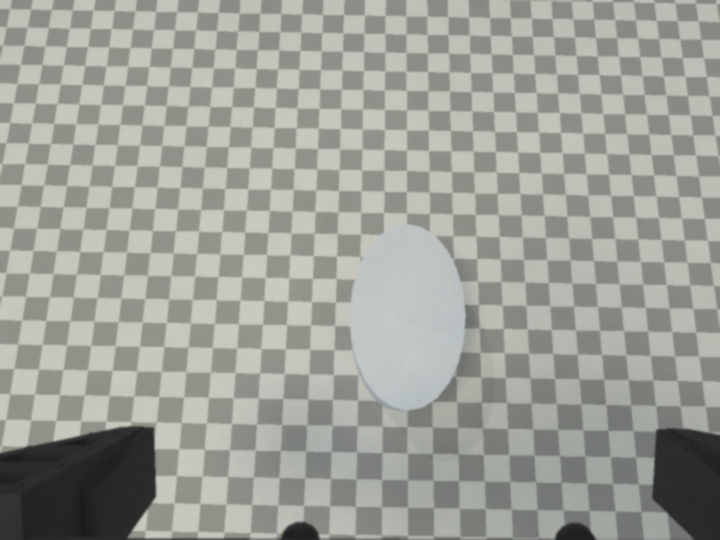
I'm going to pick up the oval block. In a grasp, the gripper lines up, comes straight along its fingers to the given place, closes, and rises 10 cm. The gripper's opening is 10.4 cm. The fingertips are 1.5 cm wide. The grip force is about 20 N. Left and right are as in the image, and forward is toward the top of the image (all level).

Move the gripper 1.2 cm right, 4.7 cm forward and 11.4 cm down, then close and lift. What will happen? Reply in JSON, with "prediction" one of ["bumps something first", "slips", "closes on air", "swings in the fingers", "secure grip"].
{"prediction": "secure grip"}
